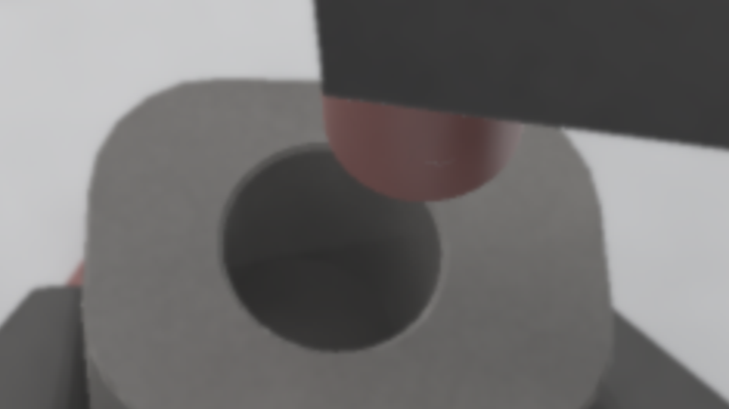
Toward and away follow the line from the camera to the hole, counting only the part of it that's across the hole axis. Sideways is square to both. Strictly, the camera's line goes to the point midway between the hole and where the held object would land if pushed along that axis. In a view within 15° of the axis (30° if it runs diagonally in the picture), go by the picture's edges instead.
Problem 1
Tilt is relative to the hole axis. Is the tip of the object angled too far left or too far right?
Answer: Too far right
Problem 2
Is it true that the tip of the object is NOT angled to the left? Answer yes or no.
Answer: yes
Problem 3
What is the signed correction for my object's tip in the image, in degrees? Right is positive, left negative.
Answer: -8°
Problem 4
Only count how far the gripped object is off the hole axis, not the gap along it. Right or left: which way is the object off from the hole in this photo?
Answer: It's off to the right.
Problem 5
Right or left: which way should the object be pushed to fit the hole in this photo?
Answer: It should be pushed to the left.
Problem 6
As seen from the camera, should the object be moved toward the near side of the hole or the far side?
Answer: near
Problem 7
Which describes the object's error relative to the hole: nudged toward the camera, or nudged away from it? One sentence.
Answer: It's nudged away from the camera.
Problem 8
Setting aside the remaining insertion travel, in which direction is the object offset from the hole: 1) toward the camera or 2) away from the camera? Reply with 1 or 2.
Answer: 2
